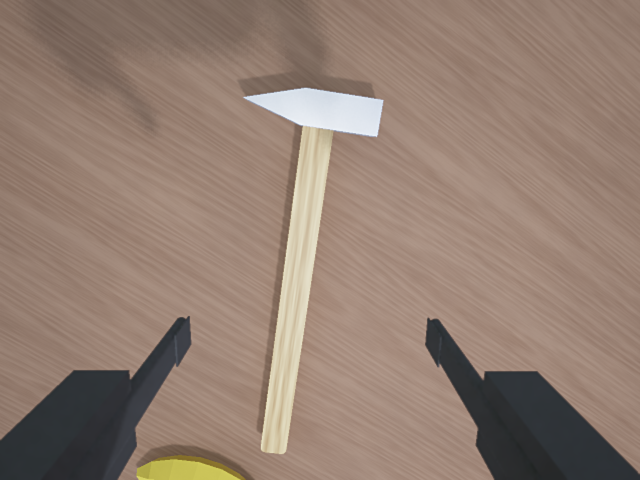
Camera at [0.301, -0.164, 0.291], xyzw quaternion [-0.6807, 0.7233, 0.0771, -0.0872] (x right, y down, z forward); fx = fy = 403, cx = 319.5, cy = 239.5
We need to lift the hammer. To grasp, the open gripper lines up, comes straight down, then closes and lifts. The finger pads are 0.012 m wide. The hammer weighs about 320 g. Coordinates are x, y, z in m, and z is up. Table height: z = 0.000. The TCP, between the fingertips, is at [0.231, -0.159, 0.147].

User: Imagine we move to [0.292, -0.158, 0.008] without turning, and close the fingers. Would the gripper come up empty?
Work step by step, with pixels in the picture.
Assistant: Open fingertips: [236, 156] and [369, 158]
Their height above the table: 0.008 m
Way in: clear.
The fingers overlap it by 0.009 m from their tips.
Width at the pads: 0.021 m
Once gripped, the pads press on it about 5° from head-on.
Weight: about 320 g
Center of mass: [319, 144], 0.009 m horizontally from the middle of where it's gripped
The pads can hold that.
Answer: No.

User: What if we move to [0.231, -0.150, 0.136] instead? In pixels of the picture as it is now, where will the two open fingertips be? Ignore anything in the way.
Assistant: [175, 319] and [396, 321]

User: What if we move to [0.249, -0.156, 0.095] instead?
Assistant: [209, 249] and [391, 251]
